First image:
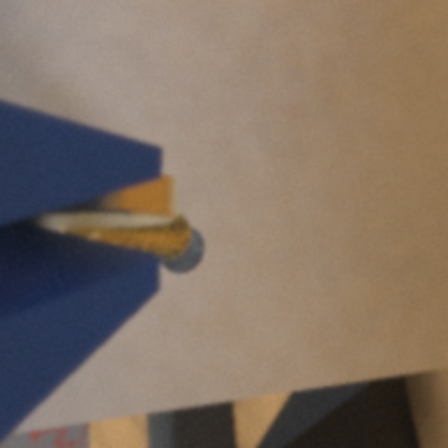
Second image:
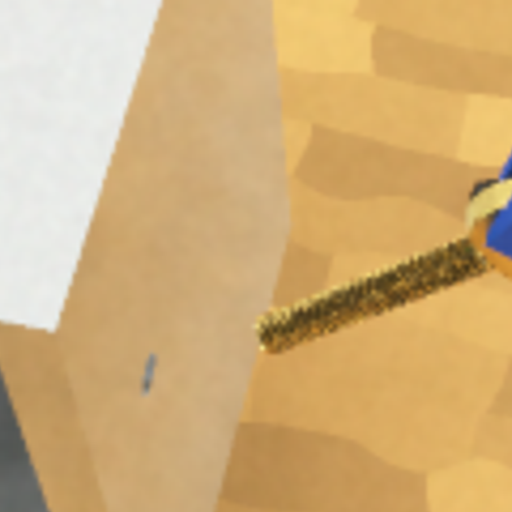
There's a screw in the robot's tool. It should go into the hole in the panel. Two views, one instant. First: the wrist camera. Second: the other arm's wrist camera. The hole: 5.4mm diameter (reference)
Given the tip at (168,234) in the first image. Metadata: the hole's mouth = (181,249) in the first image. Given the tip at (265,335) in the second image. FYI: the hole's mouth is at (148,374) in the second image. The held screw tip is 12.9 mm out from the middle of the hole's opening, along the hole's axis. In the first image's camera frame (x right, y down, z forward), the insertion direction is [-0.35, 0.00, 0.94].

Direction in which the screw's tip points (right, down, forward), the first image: [0.16, 0.29, 0.94]
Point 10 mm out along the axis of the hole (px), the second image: (232,390)
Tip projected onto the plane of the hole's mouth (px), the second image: (155,315)
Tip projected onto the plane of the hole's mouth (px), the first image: (134,208)
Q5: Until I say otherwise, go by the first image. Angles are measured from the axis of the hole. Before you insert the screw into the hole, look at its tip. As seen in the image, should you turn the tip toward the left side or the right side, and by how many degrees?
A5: The left side, 29 degrees
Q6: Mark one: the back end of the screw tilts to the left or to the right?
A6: left
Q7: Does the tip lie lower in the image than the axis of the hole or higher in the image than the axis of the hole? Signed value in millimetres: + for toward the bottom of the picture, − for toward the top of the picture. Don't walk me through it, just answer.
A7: -5
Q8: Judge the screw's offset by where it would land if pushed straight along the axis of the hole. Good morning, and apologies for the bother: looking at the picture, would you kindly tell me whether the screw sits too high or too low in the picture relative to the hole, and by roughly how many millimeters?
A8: Too high, by 5 mm
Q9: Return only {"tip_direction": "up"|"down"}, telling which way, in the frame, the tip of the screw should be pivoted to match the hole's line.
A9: {"tip_direction": "up"}
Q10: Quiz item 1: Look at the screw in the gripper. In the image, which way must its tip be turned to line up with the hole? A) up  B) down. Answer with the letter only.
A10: A
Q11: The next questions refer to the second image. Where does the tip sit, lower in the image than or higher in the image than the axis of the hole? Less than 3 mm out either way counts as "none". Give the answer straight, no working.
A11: Higher
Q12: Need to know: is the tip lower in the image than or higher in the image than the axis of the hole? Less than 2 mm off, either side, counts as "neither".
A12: Higher
